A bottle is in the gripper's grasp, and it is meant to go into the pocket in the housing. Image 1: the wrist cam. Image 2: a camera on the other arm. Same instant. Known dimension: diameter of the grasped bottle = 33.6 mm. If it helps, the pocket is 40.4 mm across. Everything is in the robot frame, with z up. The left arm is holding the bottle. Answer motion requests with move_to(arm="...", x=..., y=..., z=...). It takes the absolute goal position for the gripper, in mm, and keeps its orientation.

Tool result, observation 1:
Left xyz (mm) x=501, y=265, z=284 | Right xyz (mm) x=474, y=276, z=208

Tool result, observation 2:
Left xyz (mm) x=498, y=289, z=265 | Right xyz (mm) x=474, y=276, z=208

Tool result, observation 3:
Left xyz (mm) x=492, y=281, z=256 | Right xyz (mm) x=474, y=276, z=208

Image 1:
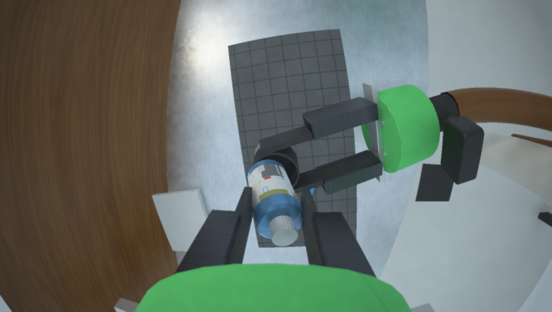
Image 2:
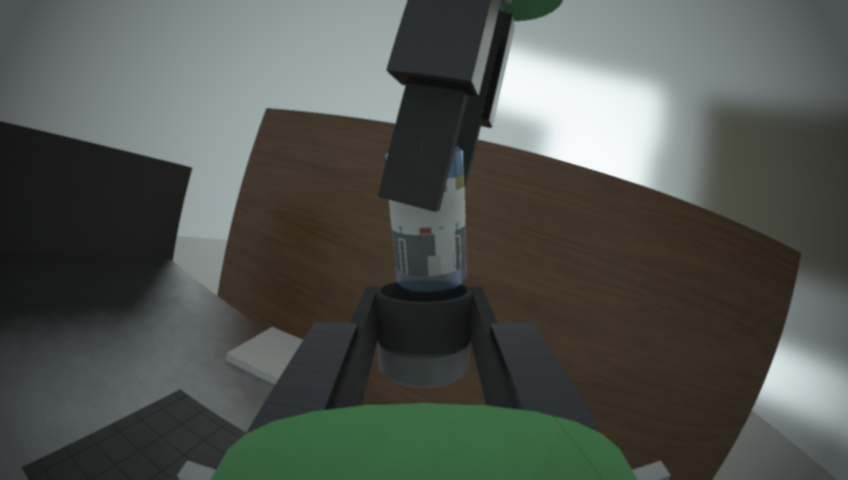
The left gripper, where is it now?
x=492, y=281, z=256
